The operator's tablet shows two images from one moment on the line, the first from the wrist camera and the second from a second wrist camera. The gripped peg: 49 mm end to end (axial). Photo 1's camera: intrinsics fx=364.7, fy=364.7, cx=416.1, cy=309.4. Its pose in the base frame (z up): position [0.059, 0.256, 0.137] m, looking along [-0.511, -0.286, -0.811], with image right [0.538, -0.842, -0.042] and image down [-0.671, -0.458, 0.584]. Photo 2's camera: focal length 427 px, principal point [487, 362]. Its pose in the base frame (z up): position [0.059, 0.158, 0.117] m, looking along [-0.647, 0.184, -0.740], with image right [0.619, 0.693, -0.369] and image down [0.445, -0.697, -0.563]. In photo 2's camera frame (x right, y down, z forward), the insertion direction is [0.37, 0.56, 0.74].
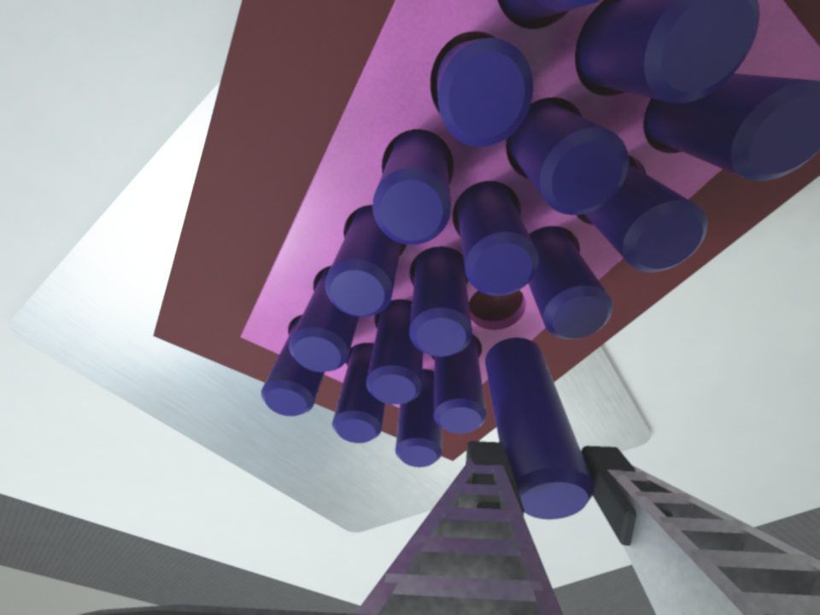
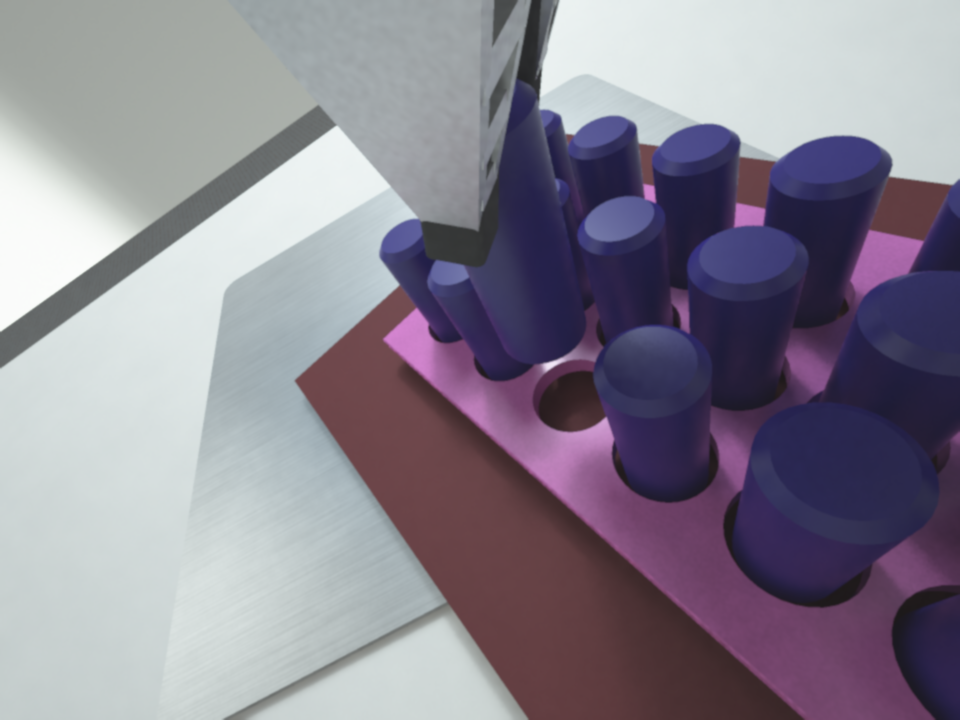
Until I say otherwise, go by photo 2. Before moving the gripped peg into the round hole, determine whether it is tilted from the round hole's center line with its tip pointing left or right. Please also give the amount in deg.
Left, 3 degrees
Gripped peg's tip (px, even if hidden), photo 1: [512, 356]
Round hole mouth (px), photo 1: [496, 307]
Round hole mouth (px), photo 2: [573, 393]
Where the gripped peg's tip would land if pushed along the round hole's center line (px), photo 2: [572, 398]
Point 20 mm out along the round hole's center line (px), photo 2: [554, 349]
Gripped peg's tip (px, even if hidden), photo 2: [544, 334]
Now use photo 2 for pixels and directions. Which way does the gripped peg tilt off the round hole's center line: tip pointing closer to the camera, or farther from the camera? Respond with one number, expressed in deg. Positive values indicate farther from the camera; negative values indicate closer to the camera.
2
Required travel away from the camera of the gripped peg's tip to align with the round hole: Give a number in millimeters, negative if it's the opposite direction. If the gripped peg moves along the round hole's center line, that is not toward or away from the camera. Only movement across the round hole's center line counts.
1.3
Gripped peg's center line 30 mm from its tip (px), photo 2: [504, 220]
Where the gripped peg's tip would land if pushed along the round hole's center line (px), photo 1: [500, 307]
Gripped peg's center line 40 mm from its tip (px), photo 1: [543, 466]
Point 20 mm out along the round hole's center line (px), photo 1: [504, 341]
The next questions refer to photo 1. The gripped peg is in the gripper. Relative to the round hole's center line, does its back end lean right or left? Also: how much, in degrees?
Right, 1 degree
